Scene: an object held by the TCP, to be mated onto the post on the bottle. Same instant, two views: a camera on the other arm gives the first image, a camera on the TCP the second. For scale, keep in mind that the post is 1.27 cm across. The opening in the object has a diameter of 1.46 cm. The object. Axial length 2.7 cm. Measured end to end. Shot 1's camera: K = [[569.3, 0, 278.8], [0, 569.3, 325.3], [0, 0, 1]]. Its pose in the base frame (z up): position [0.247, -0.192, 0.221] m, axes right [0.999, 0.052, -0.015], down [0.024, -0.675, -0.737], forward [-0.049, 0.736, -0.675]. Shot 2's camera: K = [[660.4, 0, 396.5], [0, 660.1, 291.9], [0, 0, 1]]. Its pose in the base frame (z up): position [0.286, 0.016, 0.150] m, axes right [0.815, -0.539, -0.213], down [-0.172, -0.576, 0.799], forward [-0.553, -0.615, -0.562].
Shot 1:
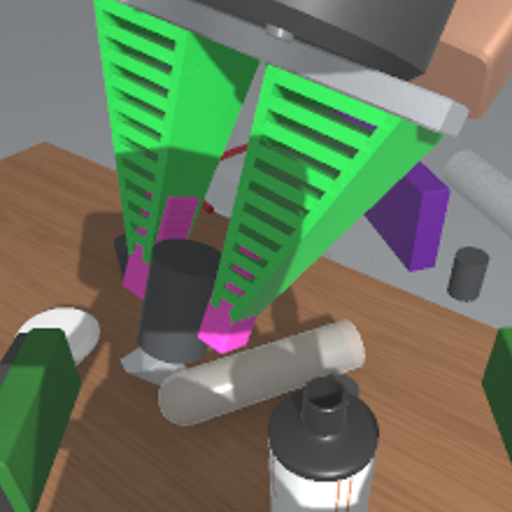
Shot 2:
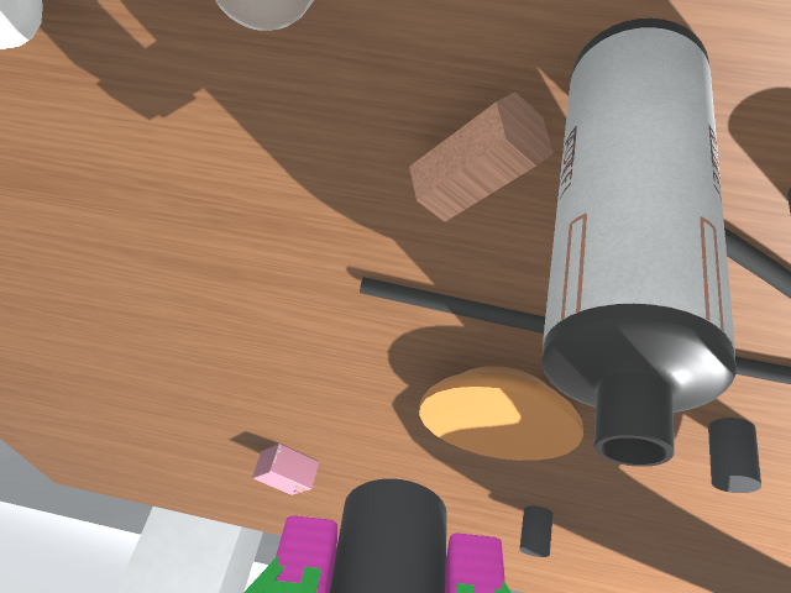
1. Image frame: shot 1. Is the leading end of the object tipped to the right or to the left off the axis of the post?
Left
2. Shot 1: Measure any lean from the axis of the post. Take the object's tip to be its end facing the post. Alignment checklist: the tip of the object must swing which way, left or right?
right
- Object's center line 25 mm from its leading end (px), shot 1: (189, 262)
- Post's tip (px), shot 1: (325, 392)
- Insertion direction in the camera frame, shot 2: [0.21, -0.80, 0.56]
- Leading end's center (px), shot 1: (172, 342)
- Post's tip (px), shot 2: (633, 451)
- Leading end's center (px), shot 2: (395, 510)
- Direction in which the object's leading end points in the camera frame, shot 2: [0.08, -0.60, 0.80]
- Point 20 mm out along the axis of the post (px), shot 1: (328, 340)
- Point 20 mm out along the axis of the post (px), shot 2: (631, 576)
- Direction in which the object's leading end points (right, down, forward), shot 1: [-0.27, 0.82, 0.51]
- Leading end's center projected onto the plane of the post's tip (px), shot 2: (409, 447)
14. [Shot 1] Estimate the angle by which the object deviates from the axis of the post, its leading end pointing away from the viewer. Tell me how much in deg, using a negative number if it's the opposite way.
-9
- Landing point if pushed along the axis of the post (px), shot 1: (179, 374)
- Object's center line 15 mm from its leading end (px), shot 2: (388, 587)
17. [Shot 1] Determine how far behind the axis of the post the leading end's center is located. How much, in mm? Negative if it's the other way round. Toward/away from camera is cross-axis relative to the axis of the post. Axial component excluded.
11.4
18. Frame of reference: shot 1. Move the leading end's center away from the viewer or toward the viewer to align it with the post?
Toward
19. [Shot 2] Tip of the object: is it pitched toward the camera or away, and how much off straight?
Away, 17°
